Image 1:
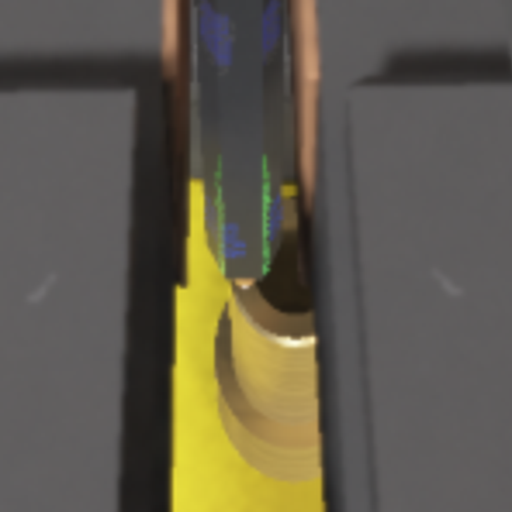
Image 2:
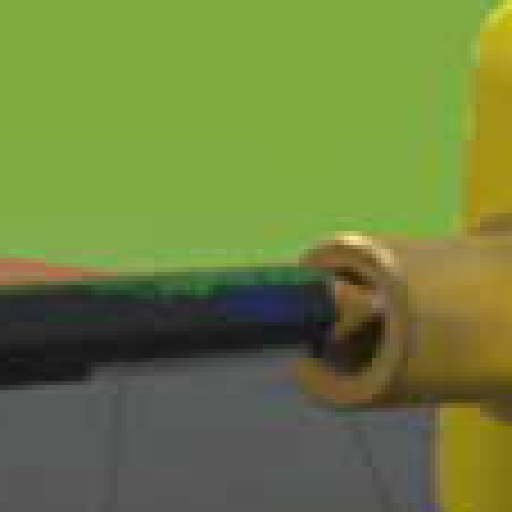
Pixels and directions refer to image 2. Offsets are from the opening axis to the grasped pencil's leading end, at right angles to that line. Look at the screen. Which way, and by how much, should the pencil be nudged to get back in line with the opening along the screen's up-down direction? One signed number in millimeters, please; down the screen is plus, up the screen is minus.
+1.4 mm
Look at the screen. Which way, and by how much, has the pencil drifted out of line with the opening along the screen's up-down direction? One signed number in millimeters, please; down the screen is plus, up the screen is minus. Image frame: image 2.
-1.4 mm
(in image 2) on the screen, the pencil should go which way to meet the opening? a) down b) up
a
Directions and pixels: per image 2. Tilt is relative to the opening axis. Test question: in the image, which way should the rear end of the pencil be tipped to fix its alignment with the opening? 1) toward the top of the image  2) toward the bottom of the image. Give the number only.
1
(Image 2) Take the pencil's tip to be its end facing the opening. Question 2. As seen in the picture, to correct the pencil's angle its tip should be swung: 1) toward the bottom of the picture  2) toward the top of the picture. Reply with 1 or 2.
1
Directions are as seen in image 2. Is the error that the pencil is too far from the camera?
No
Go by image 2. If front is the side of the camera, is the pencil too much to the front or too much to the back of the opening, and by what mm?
Too much to the front, 5.2 mm.
